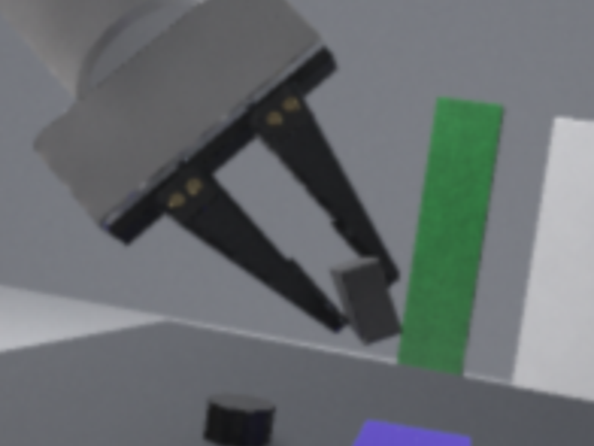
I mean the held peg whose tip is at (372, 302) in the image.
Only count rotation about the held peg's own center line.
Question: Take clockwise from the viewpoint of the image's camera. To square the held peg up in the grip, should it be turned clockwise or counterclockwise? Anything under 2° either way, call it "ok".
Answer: counterclockwise
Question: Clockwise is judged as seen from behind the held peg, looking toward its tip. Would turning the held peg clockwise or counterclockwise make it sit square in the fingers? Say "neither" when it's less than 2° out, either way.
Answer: clockwise
